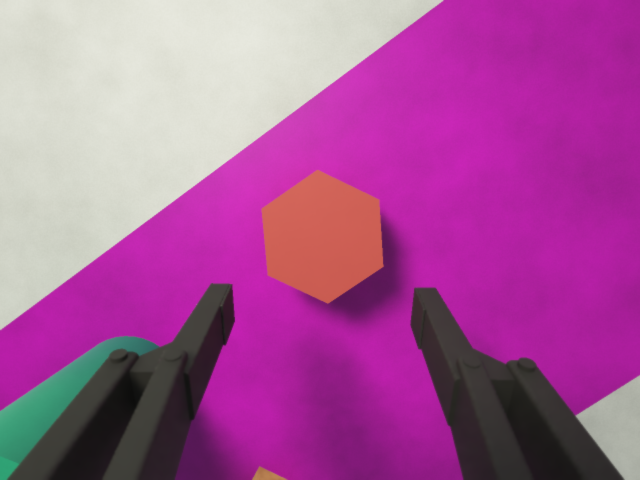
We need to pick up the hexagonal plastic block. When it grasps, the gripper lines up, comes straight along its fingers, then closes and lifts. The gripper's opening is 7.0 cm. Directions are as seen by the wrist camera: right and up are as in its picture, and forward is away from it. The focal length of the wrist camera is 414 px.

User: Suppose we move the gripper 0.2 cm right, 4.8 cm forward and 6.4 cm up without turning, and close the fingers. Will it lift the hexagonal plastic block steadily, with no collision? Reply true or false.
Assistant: false

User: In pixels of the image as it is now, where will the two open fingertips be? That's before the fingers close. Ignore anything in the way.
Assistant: [258, 162] and [395, 165]

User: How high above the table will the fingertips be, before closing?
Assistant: 3.2 cm
